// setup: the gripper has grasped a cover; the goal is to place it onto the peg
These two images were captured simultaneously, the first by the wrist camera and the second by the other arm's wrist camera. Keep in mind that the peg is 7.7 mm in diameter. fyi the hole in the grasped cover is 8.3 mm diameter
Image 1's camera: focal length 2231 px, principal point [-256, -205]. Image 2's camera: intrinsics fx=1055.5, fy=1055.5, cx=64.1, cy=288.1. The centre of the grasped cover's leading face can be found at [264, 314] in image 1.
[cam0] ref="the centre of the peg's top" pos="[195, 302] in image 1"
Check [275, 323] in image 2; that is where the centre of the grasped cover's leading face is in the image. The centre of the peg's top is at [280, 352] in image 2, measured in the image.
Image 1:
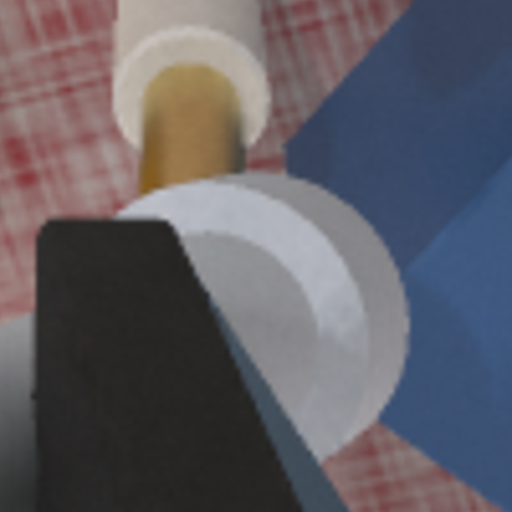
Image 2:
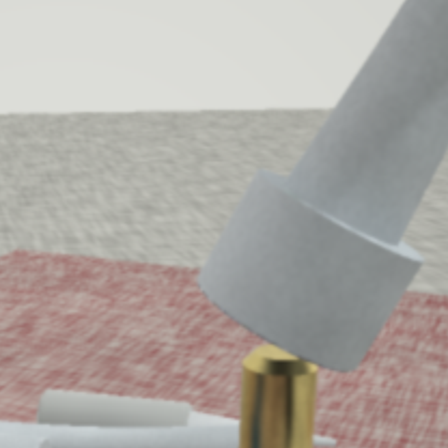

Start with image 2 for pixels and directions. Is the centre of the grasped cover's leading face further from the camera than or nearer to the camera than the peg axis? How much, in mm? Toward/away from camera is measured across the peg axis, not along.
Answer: Nearer, 4.4 mm

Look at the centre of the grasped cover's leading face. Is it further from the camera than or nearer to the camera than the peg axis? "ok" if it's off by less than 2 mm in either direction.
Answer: Nearer

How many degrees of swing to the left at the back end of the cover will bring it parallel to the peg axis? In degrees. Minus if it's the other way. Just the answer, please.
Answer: 27

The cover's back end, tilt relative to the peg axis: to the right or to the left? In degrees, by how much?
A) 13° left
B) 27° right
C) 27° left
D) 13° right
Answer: B

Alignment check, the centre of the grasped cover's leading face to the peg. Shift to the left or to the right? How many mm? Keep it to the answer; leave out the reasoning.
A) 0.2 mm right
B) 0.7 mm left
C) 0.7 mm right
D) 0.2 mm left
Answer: C

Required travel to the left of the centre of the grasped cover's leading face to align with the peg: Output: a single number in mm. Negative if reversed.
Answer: -0.7
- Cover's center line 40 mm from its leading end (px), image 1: [59, 408]
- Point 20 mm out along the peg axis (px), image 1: [200, 476]
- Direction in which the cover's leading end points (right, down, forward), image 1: [0.45, 0.10, 0.89]
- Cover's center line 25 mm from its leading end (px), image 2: [412, 92]
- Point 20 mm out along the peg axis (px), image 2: [290, 157]
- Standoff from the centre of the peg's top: 4.4 mm
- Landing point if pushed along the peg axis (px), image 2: [273, 365]
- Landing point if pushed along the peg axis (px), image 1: [261, 281]

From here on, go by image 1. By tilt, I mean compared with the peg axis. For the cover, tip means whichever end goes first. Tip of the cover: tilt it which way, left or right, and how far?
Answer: 15° to the left

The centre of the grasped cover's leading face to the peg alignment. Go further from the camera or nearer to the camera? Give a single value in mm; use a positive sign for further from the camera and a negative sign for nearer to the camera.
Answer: 1.5

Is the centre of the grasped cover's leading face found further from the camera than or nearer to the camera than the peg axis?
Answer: Nearer
